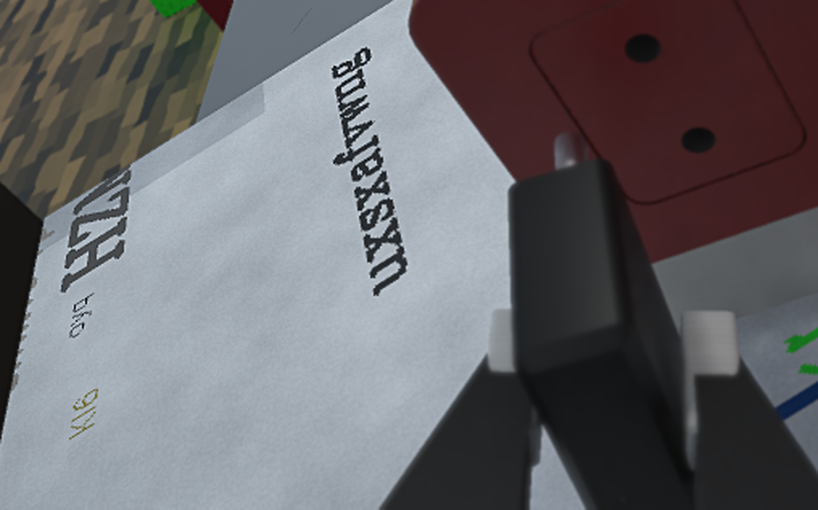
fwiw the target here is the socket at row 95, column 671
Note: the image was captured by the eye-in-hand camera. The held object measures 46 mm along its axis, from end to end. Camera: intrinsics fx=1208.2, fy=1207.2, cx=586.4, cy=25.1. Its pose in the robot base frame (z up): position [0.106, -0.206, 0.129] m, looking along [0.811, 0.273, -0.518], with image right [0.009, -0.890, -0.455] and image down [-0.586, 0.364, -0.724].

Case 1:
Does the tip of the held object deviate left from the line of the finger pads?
yes

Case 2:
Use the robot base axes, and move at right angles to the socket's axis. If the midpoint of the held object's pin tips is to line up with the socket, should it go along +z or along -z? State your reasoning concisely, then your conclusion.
Move right ≈ 11.9 mm, along [0.00, -0.91, -0.41]
Move farther from the camera ≈ -8.3 mm, along [0.00, 0.41, -0.91]
z: 11.9 × -0.41 + -8.3 × -0.91 = 2.7 mm
=> +z

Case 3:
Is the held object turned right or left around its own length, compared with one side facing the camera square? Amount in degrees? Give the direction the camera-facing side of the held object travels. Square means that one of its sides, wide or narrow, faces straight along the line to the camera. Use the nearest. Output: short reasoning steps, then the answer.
Across its tip, its midline runs from (576, 197) to (604, 188)
Square to the camera, that would run from (576, 194) to (605, 191)
So it's rolled about 12° left
=> 12° left

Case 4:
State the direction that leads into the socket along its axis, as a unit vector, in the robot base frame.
[1.00, 0.00, 0.00]

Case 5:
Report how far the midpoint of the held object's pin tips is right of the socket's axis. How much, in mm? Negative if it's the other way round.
-11.9

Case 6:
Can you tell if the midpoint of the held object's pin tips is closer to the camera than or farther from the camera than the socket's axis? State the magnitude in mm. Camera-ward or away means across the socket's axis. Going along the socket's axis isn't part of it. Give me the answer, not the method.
8.3 mm farther

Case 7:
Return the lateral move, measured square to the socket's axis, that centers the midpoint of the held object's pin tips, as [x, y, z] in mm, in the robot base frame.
[0.0, -14.3, 2.6]

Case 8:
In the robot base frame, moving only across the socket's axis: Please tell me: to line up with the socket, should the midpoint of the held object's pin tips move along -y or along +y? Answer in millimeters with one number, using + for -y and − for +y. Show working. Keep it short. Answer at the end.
Move right ≈ 11.9 mm, along [0.00, -0.91, -0.41]
Move farther from the camera ≈ -8.3 mm, along [0.00, 0.41, -0.91]
y: 11.9 × -0.91 + -8.3 × 0.41 = -14.2 mm
=> +14.2

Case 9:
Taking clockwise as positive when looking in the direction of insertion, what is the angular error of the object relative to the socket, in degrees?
10°

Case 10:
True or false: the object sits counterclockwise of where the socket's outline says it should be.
False.

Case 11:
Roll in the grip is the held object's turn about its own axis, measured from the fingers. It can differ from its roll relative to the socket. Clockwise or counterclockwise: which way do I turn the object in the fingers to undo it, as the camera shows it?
clockwise

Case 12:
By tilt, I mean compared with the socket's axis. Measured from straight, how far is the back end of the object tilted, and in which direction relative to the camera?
4°, toward the camera

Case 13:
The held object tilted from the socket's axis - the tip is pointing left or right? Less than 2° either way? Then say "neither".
left
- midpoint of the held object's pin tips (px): (590, 192)
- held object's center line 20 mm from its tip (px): (603, 293)
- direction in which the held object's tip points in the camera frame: [-0.07, -0.52, 0.85]
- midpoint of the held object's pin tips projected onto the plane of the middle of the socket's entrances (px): (591, 141)
